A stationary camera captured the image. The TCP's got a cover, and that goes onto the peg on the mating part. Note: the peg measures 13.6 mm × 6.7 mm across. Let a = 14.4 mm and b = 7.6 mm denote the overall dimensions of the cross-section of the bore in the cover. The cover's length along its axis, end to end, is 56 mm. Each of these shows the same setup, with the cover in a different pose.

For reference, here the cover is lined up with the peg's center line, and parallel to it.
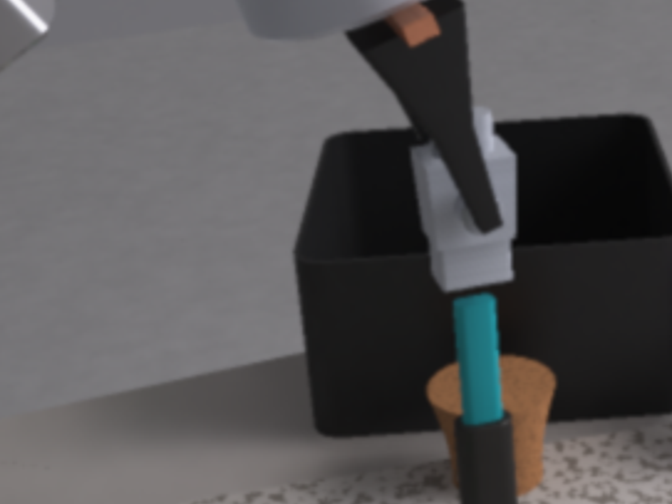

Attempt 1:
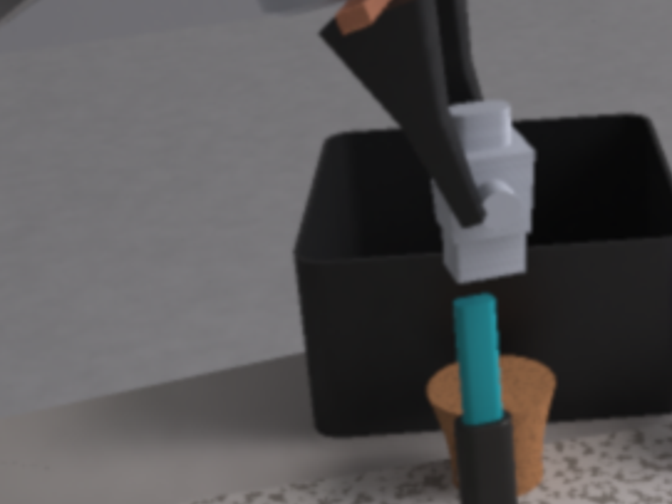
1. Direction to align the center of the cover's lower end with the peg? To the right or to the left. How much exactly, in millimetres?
left, 4.3 mm
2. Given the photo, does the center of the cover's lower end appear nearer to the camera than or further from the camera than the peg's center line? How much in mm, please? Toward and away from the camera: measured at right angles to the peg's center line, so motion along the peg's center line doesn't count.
further, 1.4 mm
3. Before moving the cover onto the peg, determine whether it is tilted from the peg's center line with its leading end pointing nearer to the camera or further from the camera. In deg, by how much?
further, 3.6°
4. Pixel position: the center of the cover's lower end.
[484, 267]
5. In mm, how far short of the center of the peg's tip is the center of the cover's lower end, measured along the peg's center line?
10.9 mm

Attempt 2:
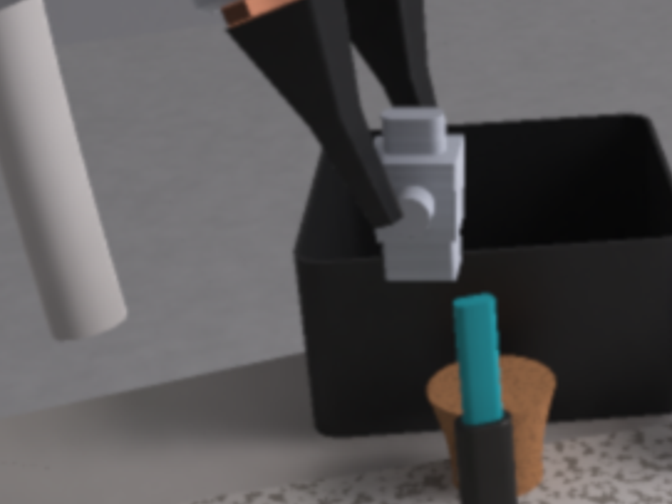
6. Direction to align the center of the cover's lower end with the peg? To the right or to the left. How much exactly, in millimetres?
right, 15.5 mm
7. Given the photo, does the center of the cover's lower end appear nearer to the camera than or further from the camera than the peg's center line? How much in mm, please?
further, 9.2 mm
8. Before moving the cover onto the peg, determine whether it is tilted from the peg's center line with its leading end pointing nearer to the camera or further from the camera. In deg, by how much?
further, 4.3°
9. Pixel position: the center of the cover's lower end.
[423, 269]
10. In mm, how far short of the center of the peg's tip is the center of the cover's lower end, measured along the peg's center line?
8.6 mm

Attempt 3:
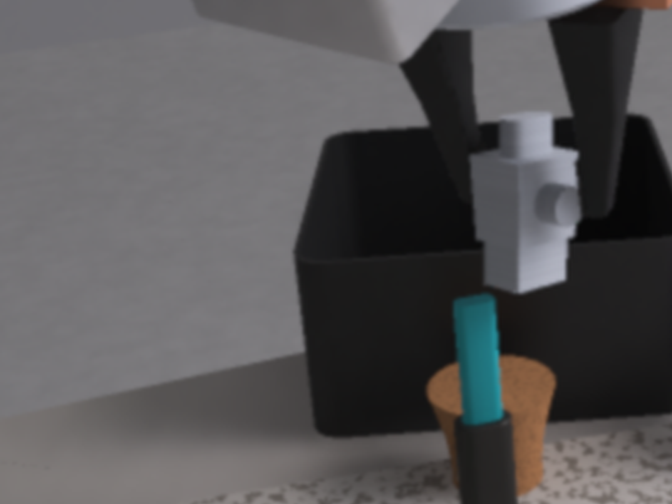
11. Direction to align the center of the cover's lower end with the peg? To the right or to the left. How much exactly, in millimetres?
left, 17.4 mm
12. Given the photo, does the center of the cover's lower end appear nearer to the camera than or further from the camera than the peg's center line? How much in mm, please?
further, 4.1 mm
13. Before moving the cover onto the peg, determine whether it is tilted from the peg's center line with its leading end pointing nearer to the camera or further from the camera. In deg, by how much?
nearer, 7.7°
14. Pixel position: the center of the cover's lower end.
[525, 281]
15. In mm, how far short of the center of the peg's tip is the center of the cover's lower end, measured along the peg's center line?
3.5 mm

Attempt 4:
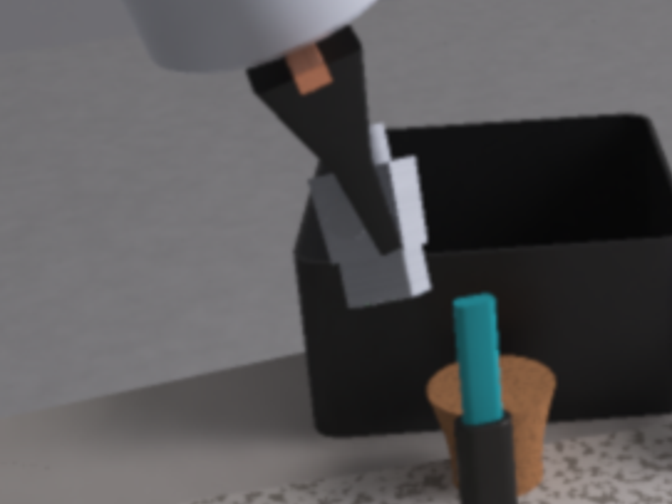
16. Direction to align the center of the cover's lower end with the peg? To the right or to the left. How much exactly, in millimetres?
right, 26.9 mm
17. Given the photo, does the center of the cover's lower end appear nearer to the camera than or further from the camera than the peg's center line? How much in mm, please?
nearer, 4.5 mm
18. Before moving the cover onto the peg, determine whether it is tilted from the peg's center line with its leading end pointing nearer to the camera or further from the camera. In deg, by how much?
nearer, 18.9°
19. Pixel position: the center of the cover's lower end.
[390, 298]
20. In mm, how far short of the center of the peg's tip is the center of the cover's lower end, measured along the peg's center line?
5.4 mm

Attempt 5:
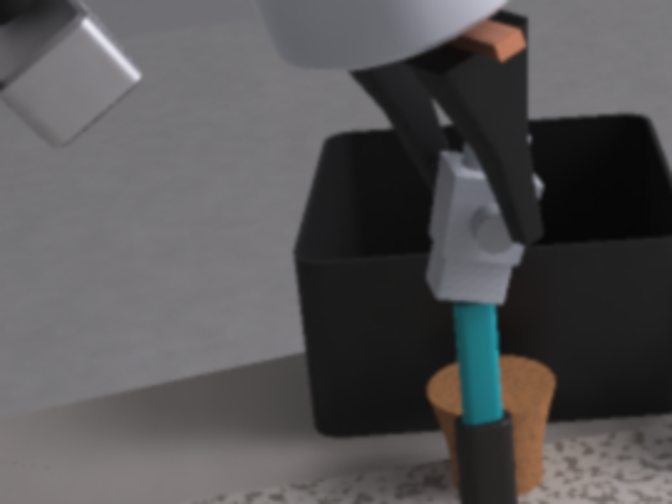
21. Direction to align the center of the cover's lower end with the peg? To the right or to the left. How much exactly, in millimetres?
right, 2.9 mm
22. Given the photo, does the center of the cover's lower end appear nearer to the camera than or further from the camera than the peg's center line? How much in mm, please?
nearer, 0.7 mm
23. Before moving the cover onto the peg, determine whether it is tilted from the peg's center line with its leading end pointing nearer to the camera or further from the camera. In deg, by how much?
nearer, 0.7°
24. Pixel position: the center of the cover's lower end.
[464, 291]
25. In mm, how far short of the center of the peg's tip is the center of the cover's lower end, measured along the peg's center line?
3.9 mm

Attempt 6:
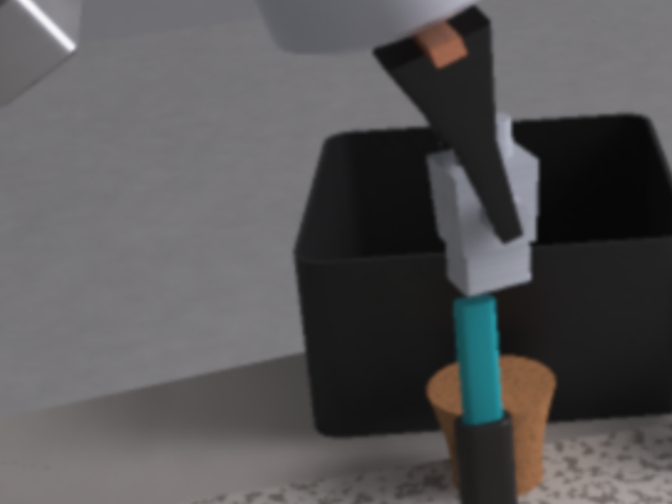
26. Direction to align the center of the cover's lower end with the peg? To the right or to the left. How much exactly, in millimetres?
left, 5.6 mm
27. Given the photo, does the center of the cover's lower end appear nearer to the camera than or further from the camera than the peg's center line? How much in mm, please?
further, 3.0 mm
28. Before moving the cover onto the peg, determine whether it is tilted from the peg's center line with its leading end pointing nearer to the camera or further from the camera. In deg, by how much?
further, 2.9°
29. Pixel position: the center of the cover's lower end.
[489, 279]
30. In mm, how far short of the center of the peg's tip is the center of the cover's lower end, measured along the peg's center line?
5.8 mm

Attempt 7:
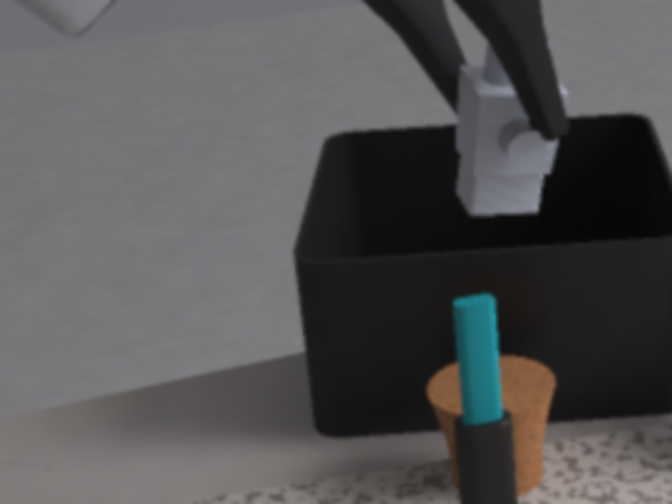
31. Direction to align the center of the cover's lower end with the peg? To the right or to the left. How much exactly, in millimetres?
left, 9.7 mm
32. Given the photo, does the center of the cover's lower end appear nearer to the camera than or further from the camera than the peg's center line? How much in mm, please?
further, 3.1 mm
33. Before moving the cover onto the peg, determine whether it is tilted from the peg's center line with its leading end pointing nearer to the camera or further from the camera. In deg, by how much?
further, 7.9°
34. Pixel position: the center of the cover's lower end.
[496, 201]
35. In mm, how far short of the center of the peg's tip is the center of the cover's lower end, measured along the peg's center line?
32.7 mm
